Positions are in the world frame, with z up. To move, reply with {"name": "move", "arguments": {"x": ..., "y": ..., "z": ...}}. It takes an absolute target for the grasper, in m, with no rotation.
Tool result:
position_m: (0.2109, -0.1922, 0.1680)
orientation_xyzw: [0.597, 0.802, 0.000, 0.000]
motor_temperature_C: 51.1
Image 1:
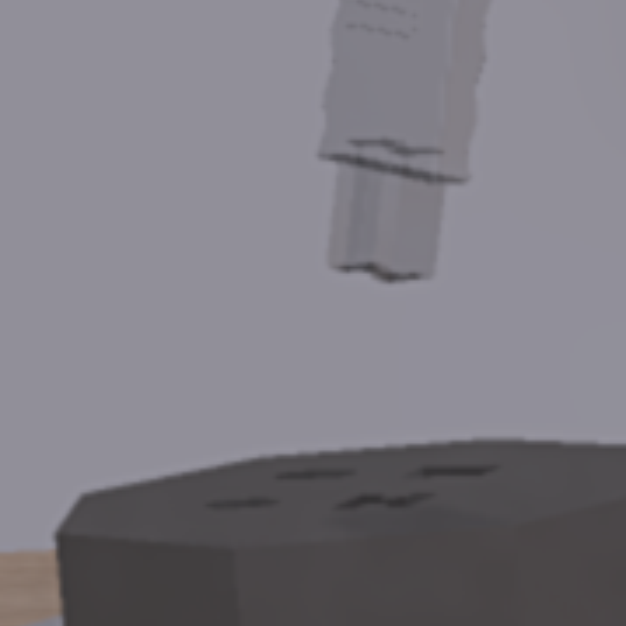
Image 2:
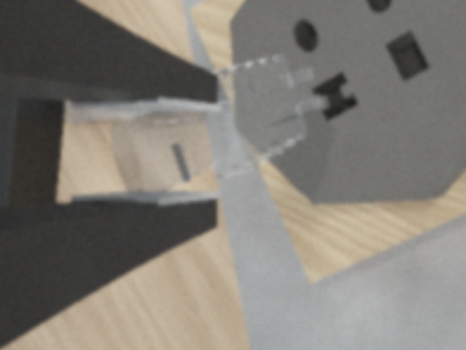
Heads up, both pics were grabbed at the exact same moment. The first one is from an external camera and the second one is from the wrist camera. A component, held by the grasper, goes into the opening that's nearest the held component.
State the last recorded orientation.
[0.597, 0.802, 0.000, 0.000]
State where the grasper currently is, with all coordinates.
(0.2109, -0.1922, 0.1680)
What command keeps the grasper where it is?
{"name": "move", "arguments": {"x": 0.2109, "y": -0.1922, "z": 0.1680}}
